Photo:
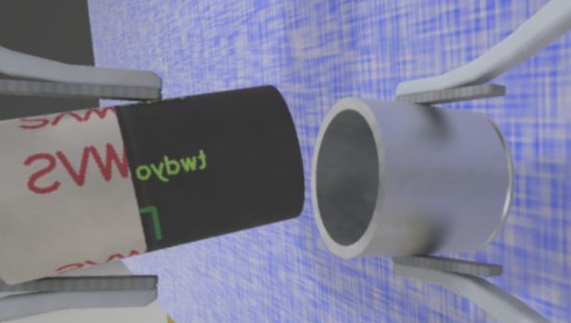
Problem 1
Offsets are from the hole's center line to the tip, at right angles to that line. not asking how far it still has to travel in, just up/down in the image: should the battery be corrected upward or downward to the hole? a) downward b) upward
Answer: a
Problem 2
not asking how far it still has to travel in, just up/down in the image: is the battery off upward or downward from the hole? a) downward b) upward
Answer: b
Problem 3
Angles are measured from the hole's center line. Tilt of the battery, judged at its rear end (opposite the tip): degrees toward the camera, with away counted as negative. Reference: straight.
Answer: -7°
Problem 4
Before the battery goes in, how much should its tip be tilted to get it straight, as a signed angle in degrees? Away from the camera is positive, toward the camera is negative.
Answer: +7°
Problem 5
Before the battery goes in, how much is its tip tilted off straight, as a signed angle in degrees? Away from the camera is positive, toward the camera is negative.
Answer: -7°
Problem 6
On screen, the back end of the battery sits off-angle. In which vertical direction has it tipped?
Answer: Down
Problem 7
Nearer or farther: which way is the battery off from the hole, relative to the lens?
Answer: Farther
